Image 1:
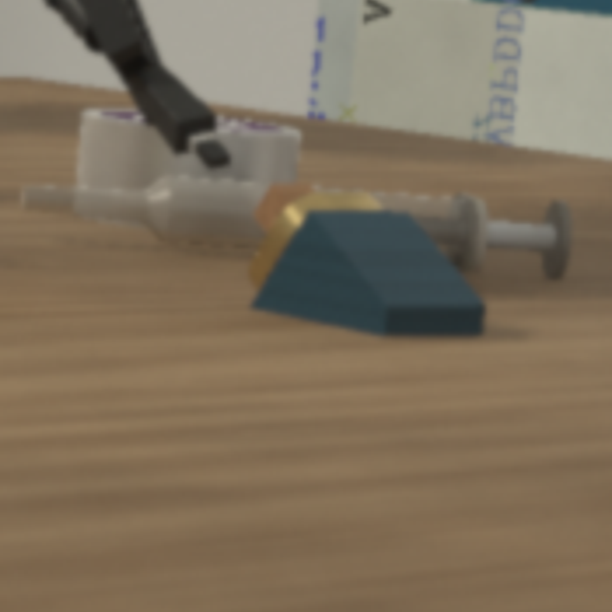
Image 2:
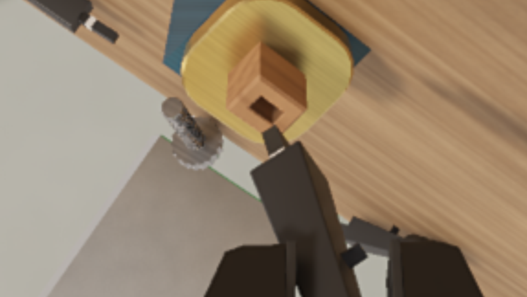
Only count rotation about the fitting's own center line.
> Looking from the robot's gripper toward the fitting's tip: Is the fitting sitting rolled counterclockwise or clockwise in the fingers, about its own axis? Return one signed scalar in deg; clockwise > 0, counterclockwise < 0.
-32
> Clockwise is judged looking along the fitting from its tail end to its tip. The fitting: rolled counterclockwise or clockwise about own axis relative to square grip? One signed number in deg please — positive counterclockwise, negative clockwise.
+32
